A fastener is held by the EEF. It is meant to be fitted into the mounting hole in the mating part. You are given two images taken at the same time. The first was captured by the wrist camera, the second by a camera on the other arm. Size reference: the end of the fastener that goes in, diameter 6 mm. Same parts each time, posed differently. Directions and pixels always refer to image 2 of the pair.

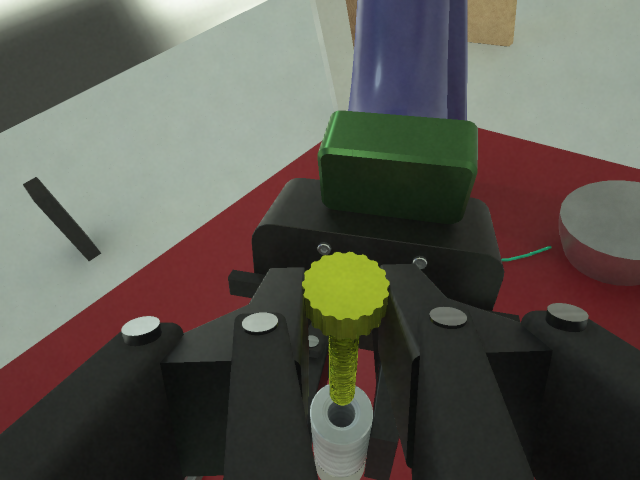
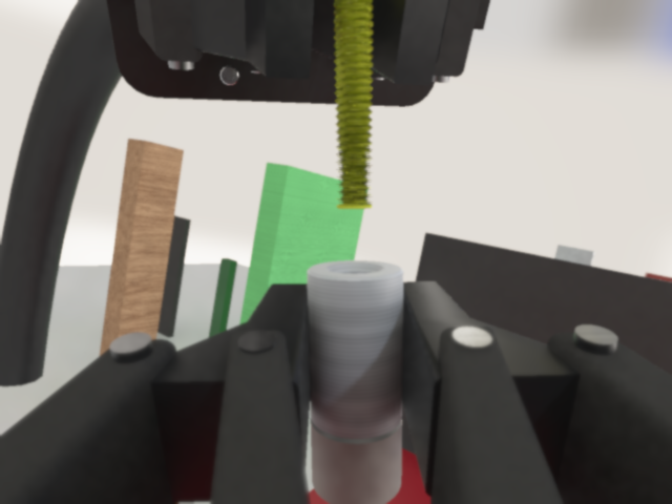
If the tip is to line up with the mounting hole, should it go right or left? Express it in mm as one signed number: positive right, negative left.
0.0
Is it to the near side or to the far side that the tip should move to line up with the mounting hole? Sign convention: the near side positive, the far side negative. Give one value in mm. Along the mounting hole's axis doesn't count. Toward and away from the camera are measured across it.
0.0
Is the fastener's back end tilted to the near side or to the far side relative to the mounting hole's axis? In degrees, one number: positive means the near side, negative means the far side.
0
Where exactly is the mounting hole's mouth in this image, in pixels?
(354, 268)
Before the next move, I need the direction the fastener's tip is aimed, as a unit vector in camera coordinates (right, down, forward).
[0.01, 0.99, 0.15]
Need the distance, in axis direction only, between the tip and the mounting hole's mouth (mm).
9.8 mm

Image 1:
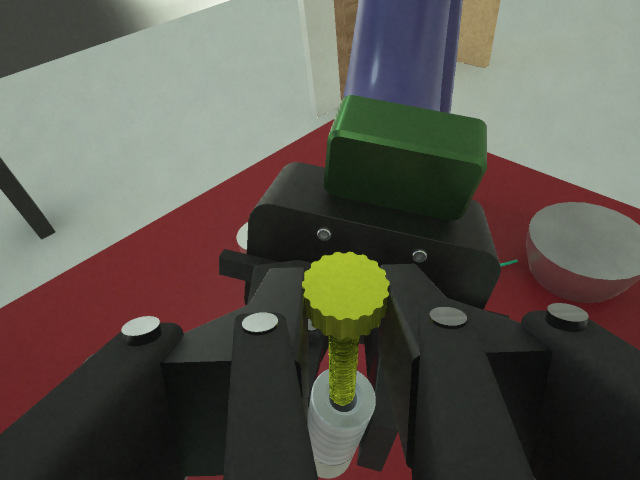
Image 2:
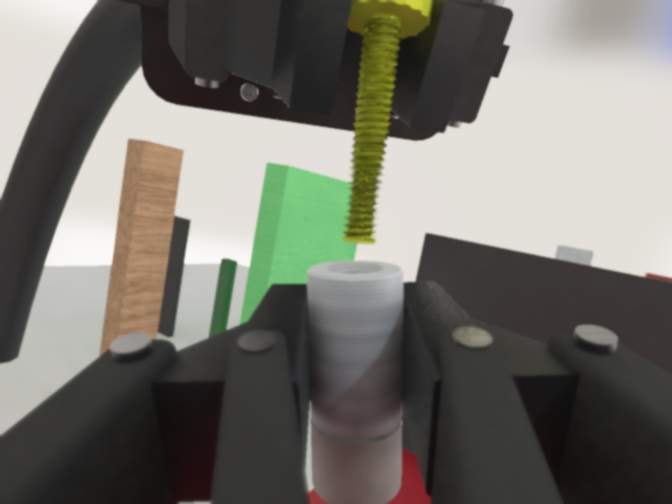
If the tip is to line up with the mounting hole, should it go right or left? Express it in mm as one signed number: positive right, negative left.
-0.6
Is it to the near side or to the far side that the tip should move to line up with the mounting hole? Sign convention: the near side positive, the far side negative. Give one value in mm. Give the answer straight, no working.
+1.7
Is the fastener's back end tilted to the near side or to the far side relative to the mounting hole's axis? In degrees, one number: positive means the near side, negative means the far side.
-2
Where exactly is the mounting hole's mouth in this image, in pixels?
(354, 268)
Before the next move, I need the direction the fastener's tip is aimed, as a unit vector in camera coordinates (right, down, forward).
[-0.10, 0.99, 0.12]
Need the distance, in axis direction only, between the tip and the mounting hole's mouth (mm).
4.1 mm

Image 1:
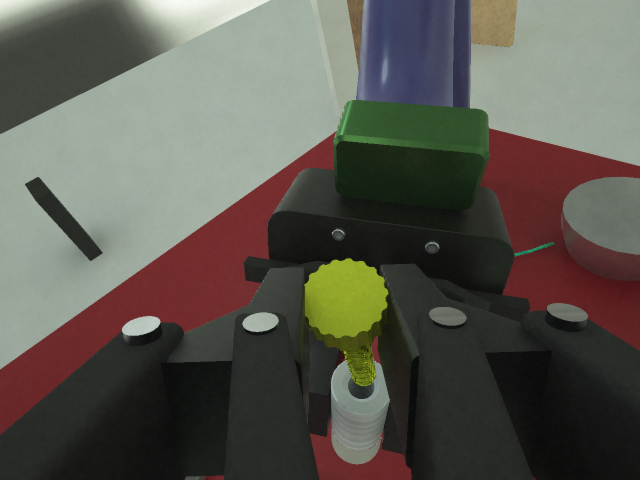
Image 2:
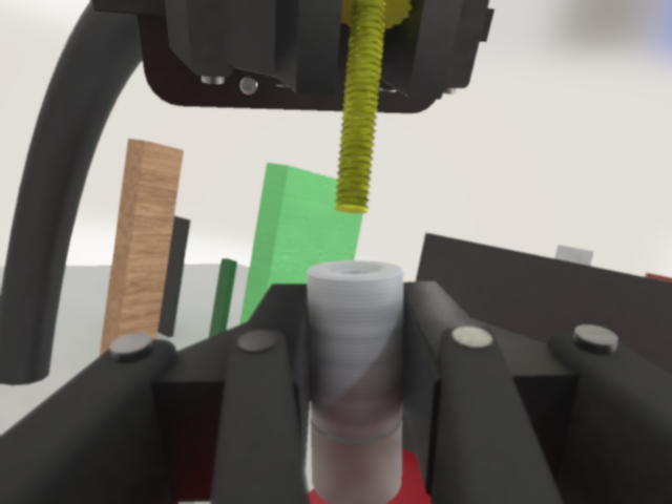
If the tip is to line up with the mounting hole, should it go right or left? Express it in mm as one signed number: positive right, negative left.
+0.6
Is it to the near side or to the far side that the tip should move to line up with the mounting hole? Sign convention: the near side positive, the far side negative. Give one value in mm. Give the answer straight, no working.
+2.0
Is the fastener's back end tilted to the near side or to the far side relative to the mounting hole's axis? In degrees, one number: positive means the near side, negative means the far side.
-11
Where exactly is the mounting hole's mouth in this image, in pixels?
(354, 268)
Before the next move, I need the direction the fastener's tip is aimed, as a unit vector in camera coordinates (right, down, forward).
[-0.09, 0.99, -0.05]
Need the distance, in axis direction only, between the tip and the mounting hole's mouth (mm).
9.2 mm

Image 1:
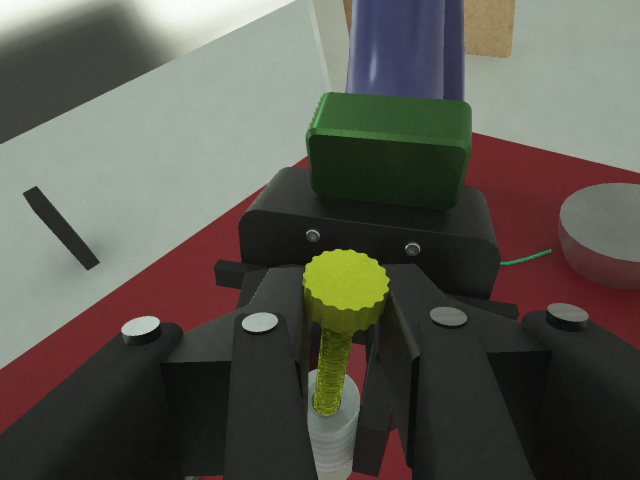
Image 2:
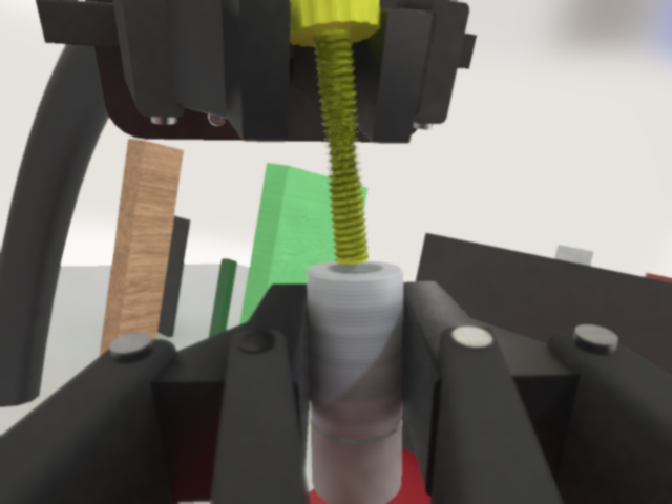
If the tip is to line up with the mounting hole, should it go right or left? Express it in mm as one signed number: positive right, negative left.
+0.5
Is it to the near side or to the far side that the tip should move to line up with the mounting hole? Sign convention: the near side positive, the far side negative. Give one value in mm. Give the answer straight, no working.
+1.8
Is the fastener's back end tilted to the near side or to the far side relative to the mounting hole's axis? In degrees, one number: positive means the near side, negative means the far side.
+5
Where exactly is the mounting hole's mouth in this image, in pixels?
(354, 268)
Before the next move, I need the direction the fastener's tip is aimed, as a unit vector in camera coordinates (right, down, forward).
[0.09, 0.97, 0.23]
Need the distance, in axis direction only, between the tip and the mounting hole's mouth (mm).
1.0 mm
